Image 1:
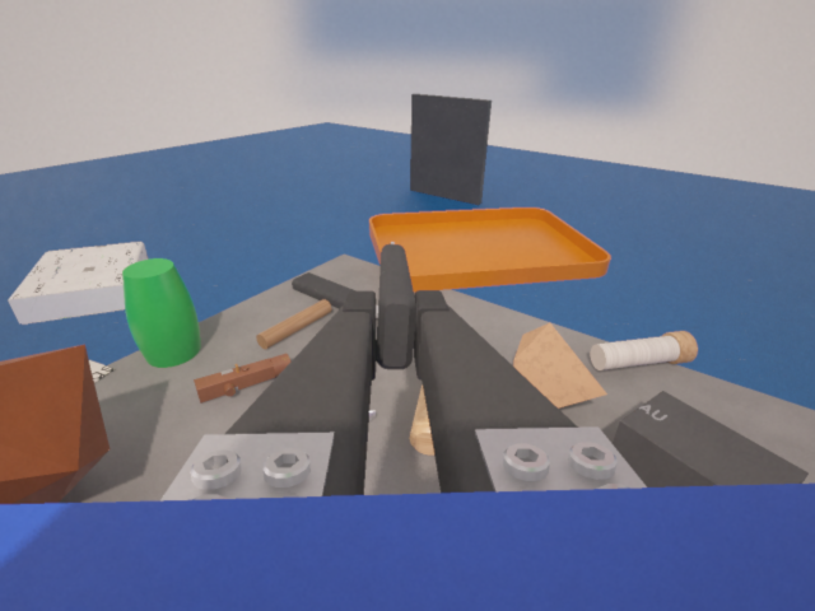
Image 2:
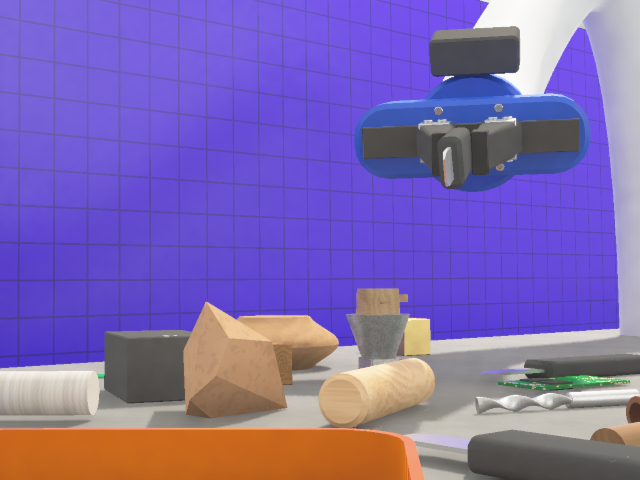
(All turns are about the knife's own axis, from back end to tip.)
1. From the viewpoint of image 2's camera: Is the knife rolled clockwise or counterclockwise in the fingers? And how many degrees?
3° counterclockwise
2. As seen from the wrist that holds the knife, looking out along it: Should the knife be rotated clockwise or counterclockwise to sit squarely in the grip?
Counterclockwise
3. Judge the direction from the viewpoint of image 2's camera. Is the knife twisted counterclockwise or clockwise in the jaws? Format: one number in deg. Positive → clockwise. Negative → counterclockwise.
-3
